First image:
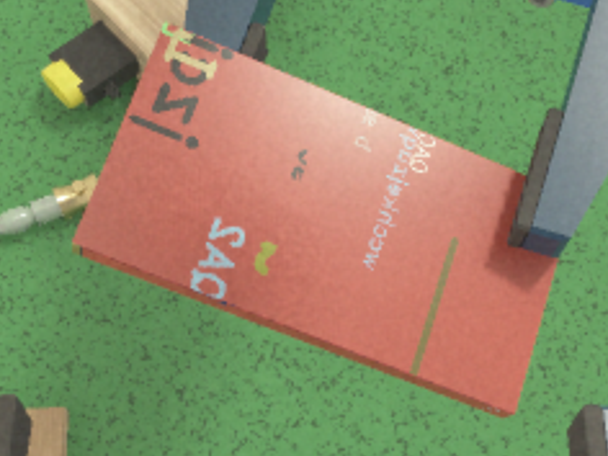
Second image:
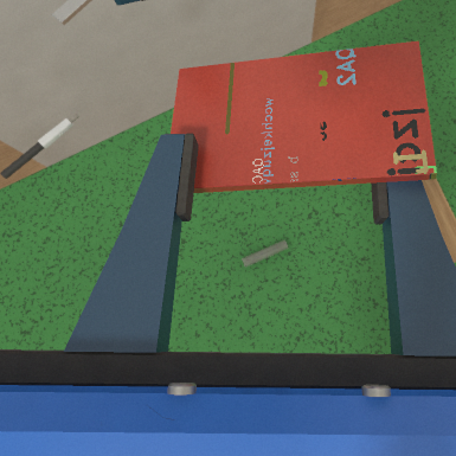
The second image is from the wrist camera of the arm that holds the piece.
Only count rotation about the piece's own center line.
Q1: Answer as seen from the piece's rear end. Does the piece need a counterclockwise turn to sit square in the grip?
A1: No
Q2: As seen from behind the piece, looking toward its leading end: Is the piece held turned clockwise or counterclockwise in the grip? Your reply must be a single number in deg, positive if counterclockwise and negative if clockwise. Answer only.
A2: 14
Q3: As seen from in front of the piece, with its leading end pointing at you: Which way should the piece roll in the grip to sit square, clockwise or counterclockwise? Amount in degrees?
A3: Counterclockwise, 14 degrees
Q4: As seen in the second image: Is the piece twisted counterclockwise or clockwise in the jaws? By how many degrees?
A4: Counterclockwise, 14 degrees
